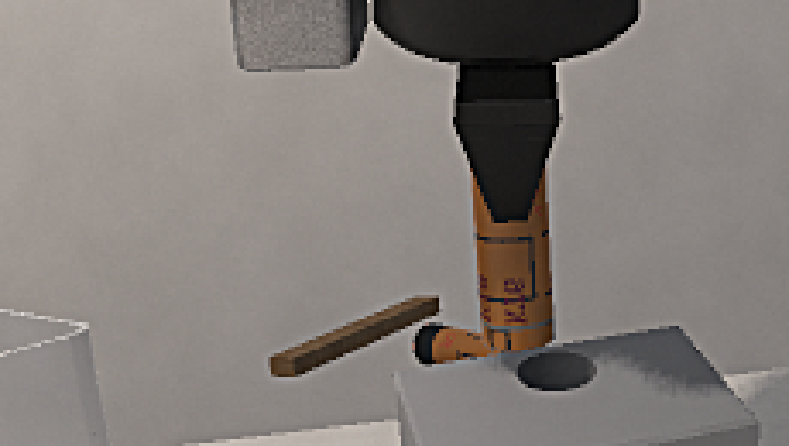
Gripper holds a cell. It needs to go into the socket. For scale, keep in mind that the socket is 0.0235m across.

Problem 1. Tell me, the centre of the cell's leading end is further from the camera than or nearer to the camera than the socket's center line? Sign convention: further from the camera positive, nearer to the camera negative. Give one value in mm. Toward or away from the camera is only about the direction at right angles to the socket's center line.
3.0
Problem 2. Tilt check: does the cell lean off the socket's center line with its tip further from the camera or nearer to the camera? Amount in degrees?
9° nearer
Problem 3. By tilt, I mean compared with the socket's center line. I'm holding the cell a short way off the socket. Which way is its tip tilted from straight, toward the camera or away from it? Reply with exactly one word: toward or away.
toward
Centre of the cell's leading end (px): (518, 339)
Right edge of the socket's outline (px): (596, 369)
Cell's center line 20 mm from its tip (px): (514, 272)
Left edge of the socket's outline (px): (516, 372)
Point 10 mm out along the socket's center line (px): (555, 340)
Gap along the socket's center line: 9.2 mm
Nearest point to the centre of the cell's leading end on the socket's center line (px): (555, 342)
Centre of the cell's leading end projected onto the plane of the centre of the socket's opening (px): (520, 367)
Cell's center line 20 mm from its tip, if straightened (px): (515, 276)
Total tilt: 9°
